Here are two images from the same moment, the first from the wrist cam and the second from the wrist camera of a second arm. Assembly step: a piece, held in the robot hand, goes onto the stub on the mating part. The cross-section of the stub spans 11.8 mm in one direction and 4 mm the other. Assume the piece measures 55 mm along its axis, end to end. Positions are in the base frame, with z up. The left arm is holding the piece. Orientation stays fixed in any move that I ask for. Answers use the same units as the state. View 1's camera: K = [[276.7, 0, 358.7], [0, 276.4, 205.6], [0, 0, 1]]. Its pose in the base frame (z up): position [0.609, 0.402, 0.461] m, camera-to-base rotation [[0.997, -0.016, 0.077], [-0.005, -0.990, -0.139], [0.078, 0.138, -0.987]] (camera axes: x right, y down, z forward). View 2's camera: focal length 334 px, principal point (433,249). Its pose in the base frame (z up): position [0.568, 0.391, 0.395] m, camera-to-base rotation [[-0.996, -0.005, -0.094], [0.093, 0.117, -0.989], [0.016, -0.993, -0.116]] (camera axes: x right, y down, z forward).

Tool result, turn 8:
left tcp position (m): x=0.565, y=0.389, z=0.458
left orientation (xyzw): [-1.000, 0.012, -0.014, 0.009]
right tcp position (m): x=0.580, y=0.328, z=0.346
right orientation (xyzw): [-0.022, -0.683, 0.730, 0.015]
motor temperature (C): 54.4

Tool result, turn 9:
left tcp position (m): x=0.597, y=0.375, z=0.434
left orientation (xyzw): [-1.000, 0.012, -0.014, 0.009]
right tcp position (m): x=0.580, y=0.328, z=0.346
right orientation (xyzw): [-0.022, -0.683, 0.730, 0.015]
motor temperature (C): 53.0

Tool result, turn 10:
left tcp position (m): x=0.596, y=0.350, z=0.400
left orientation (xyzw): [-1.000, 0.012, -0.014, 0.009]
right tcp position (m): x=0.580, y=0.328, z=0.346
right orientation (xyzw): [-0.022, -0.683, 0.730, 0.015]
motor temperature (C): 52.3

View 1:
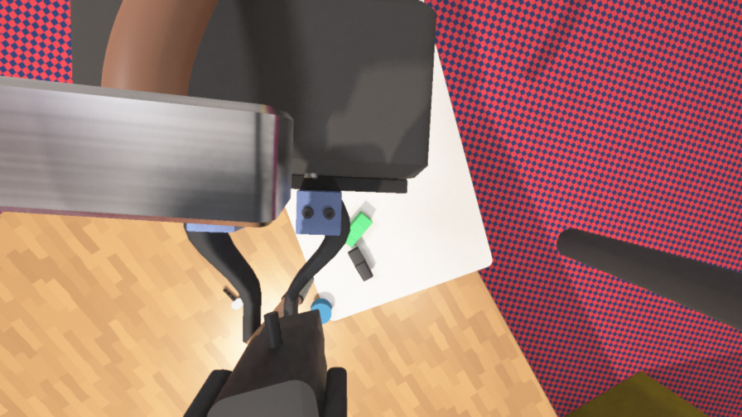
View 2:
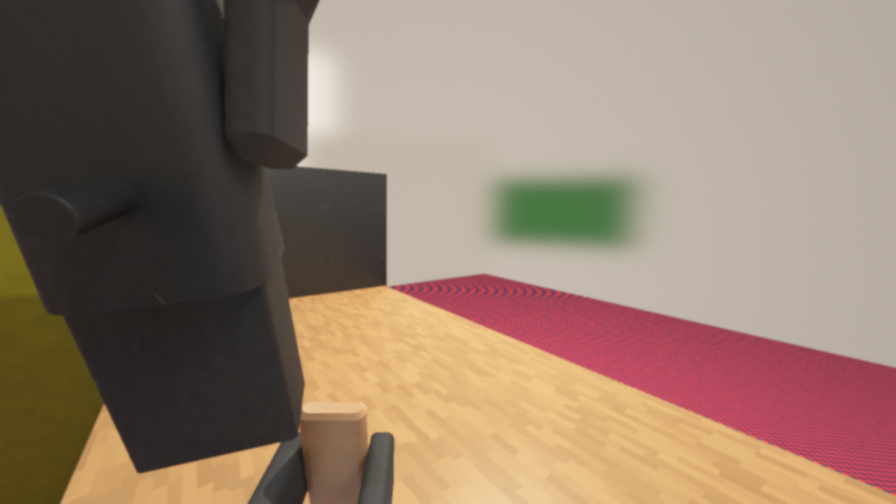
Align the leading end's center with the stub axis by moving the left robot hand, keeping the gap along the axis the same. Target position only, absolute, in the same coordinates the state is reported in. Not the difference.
x=0.583, y=0.344, z=0.401
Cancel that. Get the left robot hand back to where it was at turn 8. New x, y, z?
x=0.565, y=0.389, z=0.458
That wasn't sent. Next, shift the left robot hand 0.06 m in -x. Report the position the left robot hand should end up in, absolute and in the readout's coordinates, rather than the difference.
x=0.536, y=0.350, z=0.400
